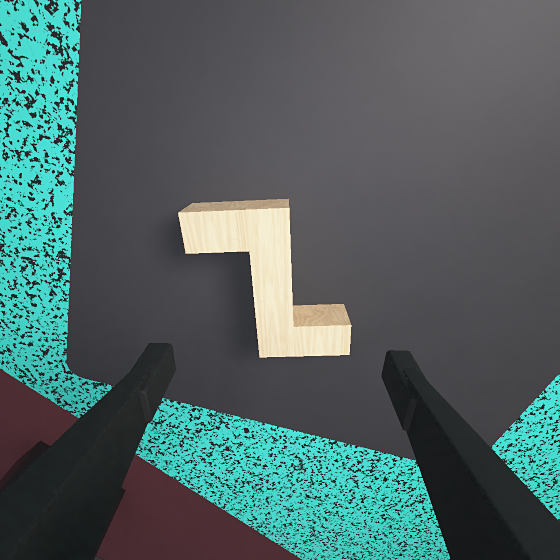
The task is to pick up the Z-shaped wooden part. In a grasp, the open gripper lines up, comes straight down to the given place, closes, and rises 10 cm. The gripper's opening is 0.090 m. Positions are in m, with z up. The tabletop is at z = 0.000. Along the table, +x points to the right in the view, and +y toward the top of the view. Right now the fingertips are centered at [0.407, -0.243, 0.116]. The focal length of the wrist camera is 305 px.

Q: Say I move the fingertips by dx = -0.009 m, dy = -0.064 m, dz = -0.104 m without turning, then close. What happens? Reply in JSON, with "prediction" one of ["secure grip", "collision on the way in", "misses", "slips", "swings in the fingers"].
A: {"prediction": "collision on the way in"}
